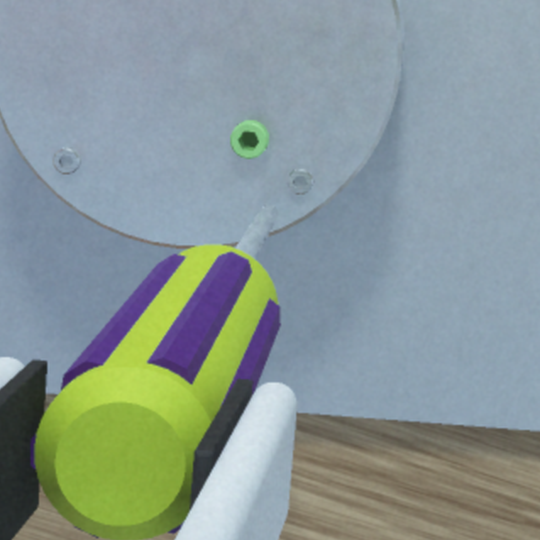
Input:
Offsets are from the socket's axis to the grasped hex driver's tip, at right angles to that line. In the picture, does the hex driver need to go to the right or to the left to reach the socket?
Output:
It needs to go to the left.

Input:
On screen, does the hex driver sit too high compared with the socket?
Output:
No

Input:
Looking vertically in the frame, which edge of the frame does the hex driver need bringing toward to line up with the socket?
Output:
The top edge
